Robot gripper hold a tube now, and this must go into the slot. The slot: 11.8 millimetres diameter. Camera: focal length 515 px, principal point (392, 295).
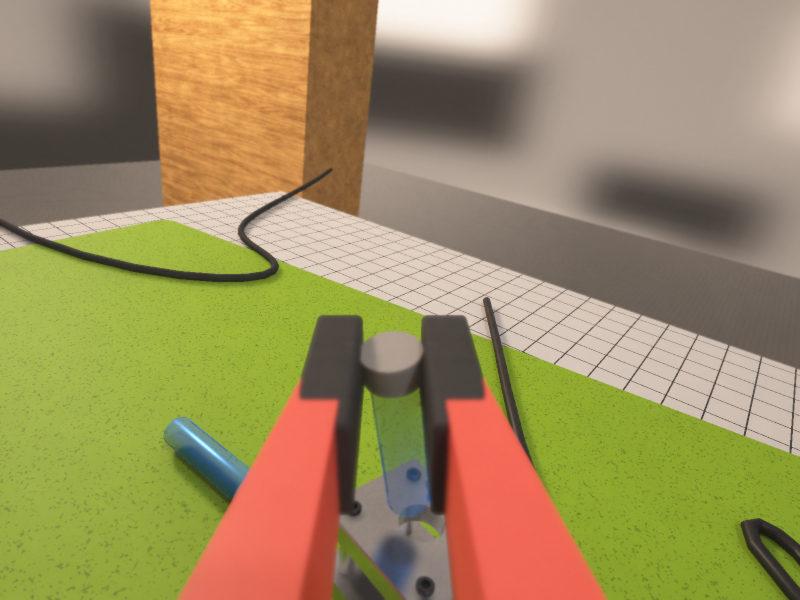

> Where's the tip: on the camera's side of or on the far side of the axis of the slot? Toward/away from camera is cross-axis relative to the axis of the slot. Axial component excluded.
camera's side
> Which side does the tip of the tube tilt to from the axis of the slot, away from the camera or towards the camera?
away
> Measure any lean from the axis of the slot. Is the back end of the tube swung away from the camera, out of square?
No
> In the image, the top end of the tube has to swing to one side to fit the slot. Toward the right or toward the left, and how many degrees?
Toward the right, 10°
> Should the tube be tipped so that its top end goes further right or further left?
right
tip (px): (408, 499)
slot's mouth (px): (421, 522)
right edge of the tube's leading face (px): (427, 502)
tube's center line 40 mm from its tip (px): (394, 377)
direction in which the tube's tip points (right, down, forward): [0.09, 0.83, 0.55]
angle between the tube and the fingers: 81°
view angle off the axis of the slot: 43°
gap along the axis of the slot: 8.2 mm
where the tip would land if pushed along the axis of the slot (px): (404, 524)
